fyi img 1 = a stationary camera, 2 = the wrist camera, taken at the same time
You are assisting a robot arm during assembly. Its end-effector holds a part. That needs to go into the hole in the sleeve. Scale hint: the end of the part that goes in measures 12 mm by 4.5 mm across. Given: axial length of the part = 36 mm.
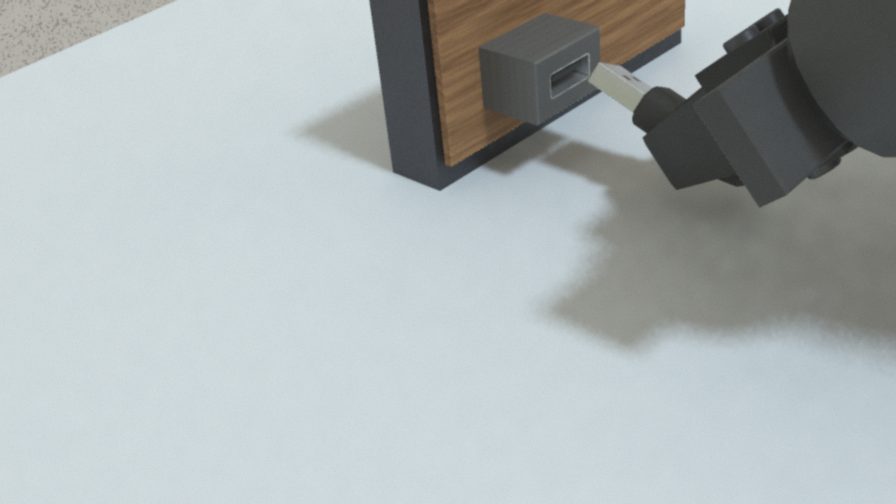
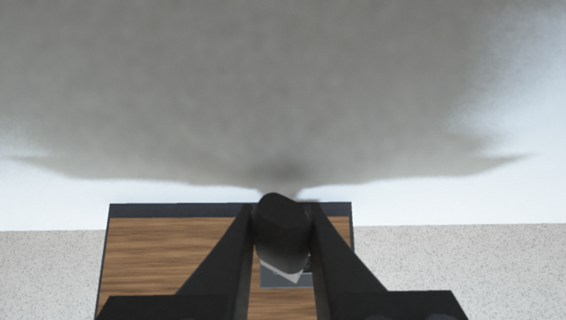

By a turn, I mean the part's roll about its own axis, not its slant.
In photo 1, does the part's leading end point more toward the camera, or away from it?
Away

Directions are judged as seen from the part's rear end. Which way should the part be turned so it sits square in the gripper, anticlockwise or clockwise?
Anticlockwise
